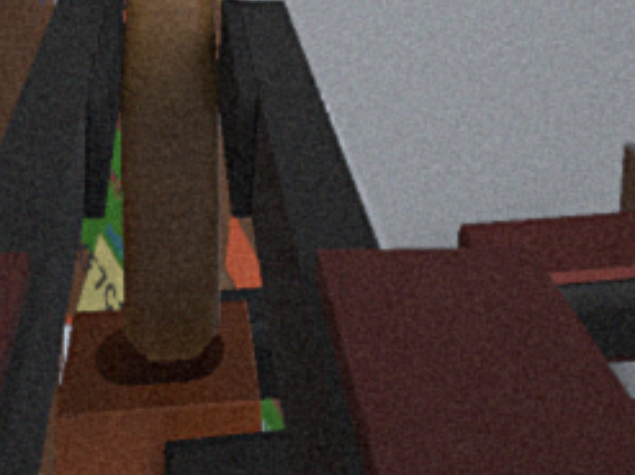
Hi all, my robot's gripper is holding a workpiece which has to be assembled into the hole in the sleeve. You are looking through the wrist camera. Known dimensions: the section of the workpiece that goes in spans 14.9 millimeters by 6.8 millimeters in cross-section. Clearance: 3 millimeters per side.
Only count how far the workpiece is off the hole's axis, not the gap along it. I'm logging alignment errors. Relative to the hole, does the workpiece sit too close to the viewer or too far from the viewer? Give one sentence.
It sits too close to the viewer.
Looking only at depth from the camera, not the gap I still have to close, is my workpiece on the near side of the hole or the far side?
It's on the near side.
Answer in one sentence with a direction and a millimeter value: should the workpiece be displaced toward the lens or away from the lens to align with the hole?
It should be displaced 1.9 mm away from the lens.
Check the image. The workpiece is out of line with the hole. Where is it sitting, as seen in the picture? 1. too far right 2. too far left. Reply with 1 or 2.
1
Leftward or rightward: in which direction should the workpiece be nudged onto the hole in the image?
Leftward
